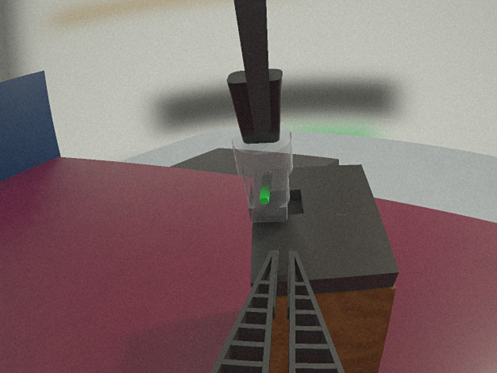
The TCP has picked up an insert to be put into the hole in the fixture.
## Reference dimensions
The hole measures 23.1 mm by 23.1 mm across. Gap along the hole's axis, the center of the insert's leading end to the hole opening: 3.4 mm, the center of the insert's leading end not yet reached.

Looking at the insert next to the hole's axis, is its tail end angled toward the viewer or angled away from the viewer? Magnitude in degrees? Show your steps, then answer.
Tip at (269, 209)
50 mm back along its center line: (261, 140)
If it were straight, that would be at (261, 137)
The difference has a component of 2.9 px toward the viewer
At about 1.0 px/mm, that's 2.9 / 1.0 = 2.9 mm
Its tail end leans asin(2.9 / 50) = 3° that way, so its tip points away from the viewer
So: 3 deg toward

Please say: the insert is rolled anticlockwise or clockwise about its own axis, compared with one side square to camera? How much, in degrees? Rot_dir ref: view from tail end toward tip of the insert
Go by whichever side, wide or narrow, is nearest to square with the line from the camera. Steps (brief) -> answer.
Across its tip, its midline runs from (253, 209) to (286, 208)
Square to the camera, that would run from (253, 211) to (286, 207)
So it's rolled about 7° clockwise
So: 7 deg clockwise

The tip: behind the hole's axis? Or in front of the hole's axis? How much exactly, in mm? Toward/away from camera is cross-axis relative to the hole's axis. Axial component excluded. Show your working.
Tip at (269, 209), hole at (283, 202)
Gap along the axis ≈ 3.4 mm
Pushed straight in, it lands at (270, 213)
Its miss has a component of 9.9 px toward the viewer
Scale that way ≈ 1.09 px/mm
Offset = 9.9 / 1.09 = 9.1 mm
So: 9.1 mm in front

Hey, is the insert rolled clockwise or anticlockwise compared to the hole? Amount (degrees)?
3 deg clockwise

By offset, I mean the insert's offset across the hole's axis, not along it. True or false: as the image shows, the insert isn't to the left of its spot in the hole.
False

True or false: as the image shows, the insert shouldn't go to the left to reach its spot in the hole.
True
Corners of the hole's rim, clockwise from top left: (265, 191), (300, 189), (303, 213), (265, 216)
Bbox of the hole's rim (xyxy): [265, 189, 303, 216]
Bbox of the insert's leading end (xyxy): [251, 197, 286, 222]
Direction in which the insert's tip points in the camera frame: [0.05, 0.63, 0.78]
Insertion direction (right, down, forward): [0.05, 0.67, 0.74]
